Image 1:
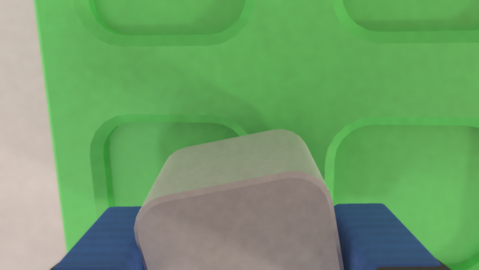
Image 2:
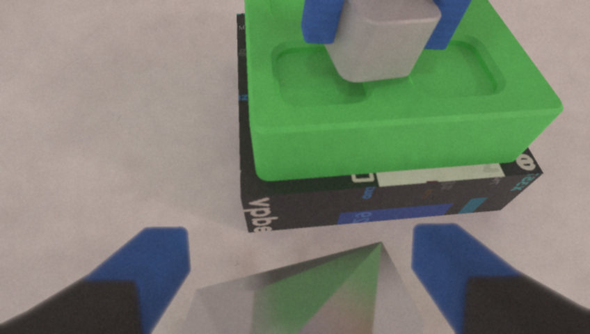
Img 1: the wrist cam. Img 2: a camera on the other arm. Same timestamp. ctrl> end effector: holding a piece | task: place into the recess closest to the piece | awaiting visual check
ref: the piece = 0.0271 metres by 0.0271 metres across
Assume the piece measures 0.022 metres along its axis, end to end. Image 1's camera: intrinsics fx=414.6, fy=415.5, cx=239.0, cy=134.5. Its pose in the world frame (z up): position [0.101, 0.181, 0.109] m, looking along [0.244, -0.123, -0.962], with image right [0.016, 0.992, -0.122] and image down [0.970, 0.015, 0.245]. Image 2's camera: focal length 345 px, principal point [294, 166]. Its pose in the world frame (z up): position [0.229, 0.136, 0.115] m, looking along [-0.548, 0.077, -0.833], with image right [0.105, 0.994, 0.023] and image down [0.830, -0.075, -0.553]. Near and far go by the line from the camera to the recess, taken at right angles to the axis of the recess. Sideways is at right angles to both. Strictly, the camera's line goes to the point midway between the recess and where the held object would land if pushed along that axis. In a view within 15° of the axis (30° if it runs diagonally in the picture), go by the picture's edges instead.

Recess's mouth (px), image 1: [173, 197]
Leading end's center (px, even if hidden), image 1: [244, 204]
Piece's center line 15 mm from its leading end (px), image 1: [244, 247]
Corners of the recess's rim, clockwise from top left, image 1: [95, 123], [246, 125], [248, 267], [109, 259]
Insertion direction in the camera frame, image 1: [0.12, -0.24, 0.96]
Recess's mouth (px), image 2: [320, 69]
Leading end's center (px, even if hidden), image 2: [364, 53]
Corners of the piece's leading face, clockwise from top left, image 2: [318, 32], [382, 27], [413, 75], [344, 83]
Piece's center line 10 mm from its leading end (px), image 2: [374, 28]
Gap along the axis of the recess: 5.2 mm
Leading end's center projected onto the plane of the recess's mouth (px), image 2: [362, 65]
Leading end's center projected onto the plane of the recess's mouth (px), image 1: [247, 194]
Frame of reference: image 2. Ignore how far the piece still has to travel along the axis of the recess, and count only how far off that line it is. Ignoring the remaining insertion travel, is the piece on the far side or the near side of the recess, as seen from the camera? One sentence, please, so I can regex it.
It is on the far side.
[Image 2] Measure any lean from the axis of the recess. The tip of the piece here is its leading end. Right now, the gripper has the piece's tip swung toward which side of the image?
Left
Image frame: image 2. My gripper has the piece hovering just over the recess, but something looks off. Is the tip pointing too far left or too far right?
Too far left.
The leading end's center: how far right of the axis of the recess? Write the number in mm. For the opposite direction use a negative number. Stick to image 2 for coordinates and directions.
14.3
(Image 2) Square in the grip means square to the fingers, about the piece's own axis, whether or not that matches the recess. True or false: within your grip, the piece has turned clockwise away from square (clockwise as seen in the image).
False
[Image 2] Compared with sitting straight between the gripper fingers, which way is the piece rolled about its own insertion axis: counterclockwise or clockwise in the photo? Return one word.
counterclockwise
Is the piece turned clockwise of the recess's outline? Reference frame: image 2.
No.
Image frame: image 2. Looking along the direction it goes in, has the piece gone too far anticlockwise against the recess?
Yes
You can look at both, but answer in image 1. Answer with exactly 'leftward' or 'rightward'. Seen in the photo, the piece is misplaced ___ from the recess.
rightward
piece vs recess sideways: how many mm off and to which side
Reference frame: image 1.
13.2 mm, right
